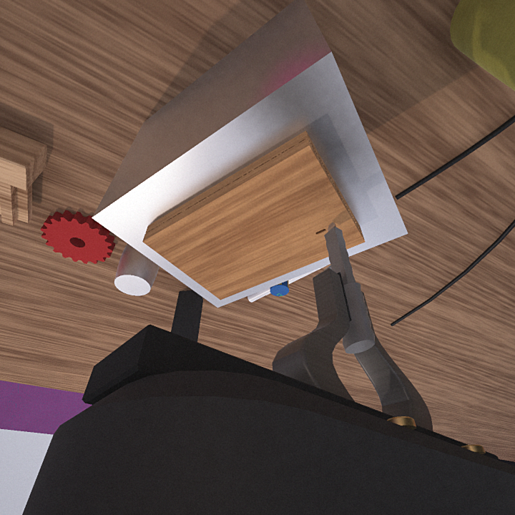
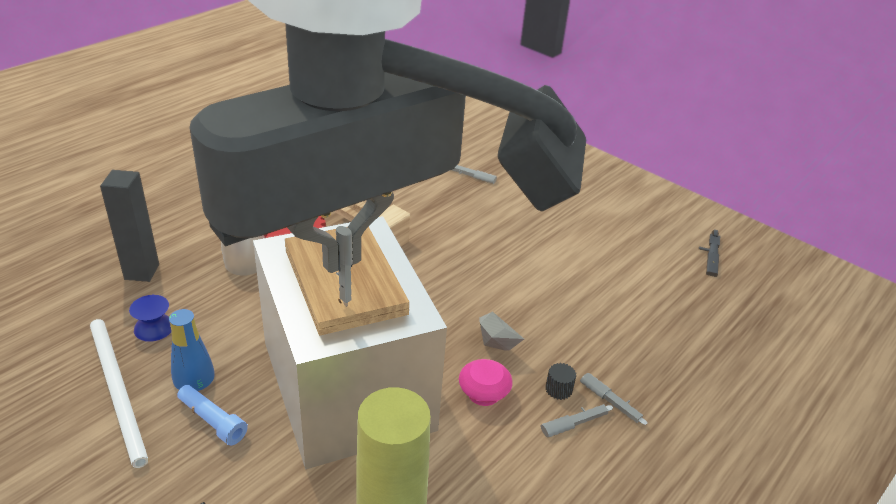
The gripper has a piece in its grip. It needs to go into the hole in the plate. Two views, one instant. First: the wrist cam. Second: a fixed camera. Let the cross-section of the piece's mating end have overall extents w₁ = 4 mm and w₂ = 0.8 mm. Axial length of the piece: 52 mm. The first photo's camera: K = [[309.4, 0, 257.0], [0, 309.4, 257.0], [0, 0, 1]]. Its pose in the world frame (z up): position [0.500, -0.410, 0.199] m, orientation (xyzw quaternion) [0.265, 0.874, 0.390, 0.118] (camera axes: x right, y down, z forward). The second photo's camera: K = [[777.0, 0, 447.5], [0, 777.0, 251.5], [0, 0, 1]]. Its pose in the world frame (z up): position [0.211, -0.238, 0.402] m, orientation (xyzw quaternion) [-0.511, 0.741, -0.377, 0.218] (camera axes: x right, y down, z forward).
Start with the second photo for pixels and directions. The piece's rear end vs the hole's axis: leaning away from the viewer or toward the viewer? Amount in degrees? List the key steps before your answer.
If it were straight, the piece would be seen about 48° from end-on
It's seen about 48° from end-on
Its rear end leans 48 - 48 = 0°
Answer: 0°
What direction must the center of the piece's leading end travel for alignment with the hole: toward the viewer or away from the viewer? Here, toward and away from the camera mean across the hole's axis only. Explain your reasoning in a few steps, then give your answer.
The second photo: tip at (345, 306), hole at (339, 300)
The first photo: tip at (330, 224), hole at (320, 231)
Let g be the gap along the axis, d the offset away from the second photo's camera, and s the offset to the right in the second photo
s ≈ 3.1 mm
In the second photo it looks -3.0 mm out along the axis: 0.74 g + 0.67 d = -3.0
In the first photo it looks 4.5 mm across the axis (right is positive): -1.0 d - 0.03 s = 4.5
Solving: g = 0.1 mm, d = -4.6 mm
Answer: Away
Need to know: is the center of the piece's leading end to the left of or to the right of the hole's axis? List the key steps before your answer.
Tip at (345, 306), hole at (339, 300)
Gap along the axis ≈ 0.2 mm
Pushed straight in, it lands at (345, 306)
Its miss has a component of 5.6 px to the right
Scale that way ≈ 1.8 px/mm
Offset = 5.6 / 1.8 = 3.1 mm
Answer: Right
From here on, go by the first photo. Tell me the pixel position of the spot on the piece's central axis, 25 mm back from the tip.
(342, 272)
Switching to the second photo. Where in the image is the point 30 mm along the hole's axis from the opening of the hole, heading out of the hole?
(338, 259)
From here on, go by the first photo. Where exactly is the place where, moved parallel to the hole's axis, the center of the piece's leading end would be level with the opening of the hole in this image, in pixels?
(330, 223)
